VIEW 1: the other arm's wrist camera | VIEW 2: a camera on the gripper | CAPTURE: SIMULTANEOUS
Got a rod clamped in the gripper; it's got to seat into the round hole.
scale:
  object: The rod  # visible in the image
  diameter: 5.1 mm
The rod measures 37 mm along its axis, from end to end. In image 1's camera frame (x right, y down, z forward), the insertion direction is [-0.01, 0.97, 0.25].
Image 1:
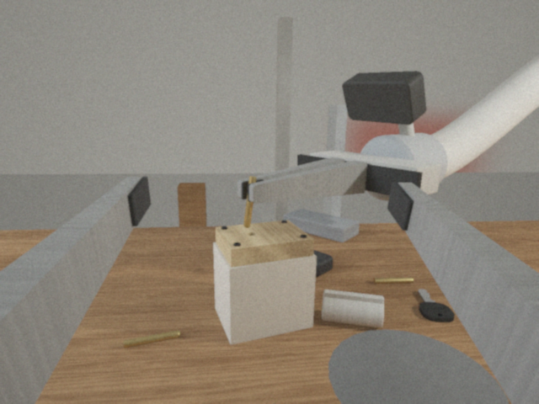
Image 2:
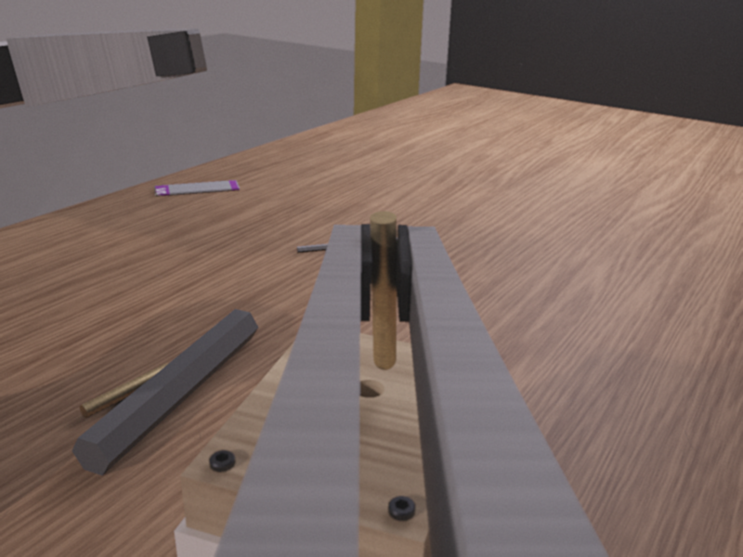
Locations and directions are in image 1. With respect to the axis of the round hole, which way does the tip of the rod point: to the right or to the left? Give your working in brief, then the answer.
Tip at (246, 227)
30 mm back along its center line: (251, 186)
If it were straight, that would be at (246, 186)
The difference has a component of 5.3 px to the right
At about 1.44 px/mm, that's 5.3 / 1.44 = 3.7 mm
Its top leans asin(3.7 / 30) = 7° that way, so its tip points to the left
Answer: left

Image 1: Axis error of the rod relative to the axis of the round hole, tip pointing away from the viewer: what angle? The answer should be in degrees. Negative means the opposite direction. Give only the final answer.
-2

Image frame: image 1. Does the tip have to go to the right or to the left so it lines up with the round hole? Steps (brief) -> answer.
Tip at (246, 227), round hole at (251, 234)
Gap along the axis ≈ 4.2 mm
Pushed straight in, it lands at (246, 233)
Its miss has a component of 5.3 px to the left
Scale that way ≈ 1.4 px/mm
Offset = 5.3 / 1.4 = 3.8 mm
Answer: right

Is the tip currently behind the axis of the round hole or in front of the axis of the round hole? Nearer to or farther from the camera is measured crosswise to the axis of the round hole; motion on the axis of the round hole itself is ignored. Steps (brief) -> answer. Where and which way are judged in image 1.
Image 1: tip at (246, 227), round hole at (251, 234)
Image 2: tip at (384, 367), round hole at (369, 388)
Let g be the gap along the axis, d the offset away from image 1's camera, and s the offset to the right in image 1
s ≈ -3.8 mm
In image 1 it looks 4.4 mm out along the axis: 0.94 g + 0.34 d = 4.4
In image 2 it looks 3.3 mm across the axis (right is positive): 0.81 d - 0.58 s = 3.3
Solving: g = 4.2 mm, d = 1.4 mm
Answer: behind
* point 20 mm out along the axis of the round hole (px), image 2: (371, 308)
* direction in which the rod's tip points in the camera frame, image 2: [0.01, 0.84, 0.54]
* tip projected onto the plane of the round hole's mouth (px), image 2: (384, 383)
